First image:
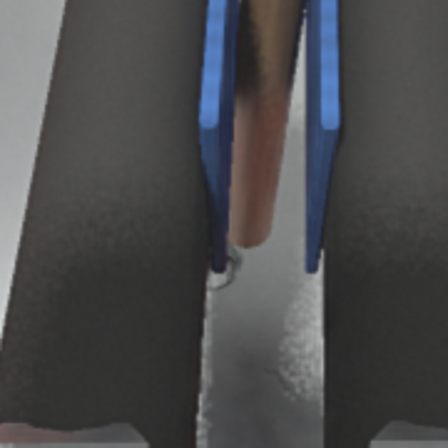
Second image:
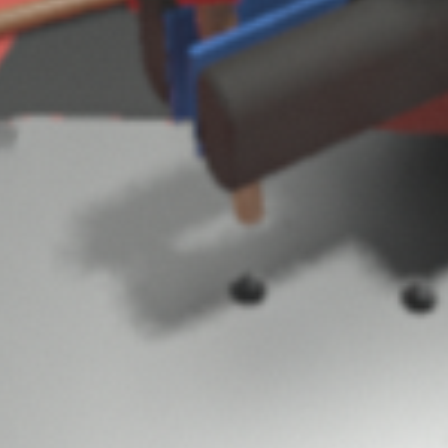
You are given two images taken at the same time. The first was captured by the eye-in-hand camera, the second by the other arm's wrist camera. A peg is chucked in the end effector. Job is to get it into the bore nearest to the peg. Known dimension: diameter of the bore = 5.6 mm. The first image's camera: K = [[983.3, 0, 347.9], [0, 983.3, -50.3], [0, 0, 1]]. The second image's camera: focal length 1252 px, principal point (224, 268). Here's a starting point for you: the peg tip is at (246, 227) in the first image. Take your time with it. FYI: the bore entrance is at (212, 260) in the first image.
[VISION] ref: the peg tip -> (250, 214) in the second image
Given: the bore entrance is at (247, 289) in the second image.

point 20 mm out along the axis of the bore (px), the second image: (248, 219)
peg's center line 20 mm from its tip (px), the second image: (236, 131)
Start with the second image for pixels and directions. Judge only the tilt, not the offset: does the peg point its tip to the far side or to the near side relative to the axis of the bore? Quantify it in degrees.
0°
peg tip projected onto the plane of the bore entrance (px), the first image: (247, 283)
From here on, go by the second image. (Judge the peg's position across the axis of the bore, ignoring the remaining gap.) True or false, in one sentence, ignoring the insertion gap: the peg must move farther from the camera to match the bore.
False, it must not move farther from the camera.
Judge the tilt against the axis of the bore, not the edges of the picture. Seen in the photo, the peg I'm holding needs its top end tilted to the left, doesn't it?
No
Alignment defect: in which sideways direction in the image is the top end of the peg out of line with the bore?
Left
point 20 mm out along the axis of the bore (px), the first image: (205, 175)
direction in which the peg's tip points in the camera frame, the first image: [-0.13, 0.69, 0.72]
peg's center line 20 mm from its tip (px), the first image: (261, 104)
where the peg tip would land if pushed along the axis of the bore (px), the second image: (249, 264)
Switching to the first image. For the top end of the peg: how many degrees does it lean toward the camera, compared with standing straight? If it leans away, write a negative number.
-5°
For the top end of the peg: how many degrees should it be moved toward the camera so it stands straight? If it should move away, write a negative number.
+5°
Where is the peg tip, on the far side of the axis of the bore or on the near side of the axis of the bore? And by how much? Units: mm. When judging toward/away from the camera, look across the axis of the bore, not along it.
3 mm to the near side
